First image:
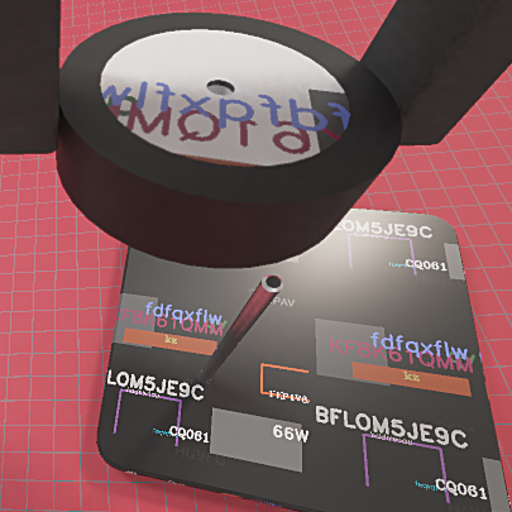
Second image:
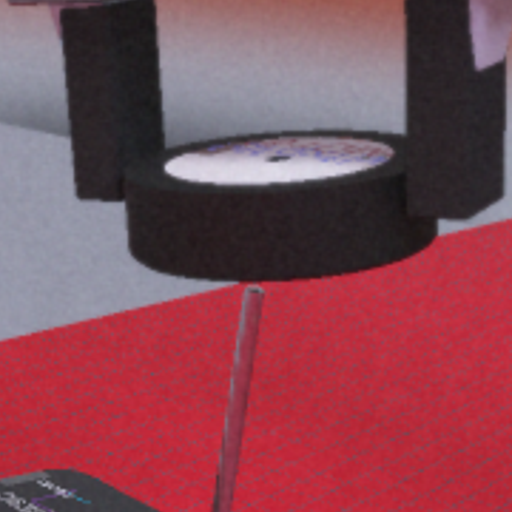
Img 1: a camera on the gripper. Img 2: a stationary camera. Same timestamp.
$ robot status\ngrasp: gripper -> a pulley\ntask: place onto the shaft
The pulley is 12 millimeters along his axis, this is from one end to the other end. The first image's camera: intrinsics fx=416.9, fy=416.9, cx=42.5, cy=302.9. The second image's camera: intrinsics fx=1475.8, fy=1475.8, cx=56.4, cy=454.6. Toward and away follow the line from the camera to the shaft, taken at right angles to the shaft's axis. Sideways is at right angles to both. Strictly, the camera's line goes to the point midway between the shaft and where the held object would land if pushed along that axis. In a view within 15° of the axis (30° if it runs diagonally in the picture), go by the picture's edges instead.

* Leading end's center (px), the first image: [194, 161]
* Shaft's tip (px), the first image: [273, 281]
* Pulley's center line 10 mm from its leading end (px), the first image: [214, 104]
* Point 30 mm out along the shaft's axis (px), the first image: [371, 146]
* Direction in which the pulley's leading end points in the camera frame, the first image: [0.01, 0.54, 0.84]
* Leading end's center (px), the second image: [281, 242]
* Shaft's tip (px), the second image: [255, 287]
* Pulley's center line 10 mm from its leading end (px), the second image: [278, 175]
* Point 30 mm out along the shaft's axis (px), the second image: [282, 103]
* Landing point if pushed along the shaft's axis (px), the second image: [269, 320]
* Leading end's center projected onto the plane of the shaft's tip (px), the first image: [183, 208]
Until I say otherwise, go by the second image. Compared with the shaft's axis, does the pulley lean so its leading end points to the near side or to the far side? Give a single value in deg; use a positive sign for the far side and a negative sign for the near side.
3
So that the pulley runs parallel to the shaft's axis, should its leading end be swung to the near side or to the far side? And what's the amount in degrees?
Near side, 3°
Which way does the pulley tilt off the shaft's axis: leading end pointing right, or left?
Right
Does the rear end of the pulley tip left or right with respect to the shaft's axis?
Left
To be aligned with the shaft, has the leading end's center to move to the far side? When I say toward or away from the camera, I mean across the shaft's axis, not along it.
Yes
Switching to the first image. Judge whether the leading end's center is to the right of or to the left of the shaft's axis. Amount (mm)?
Left, 19 mm
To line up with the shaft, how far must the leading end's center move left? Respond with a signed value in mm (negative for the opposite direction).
-19
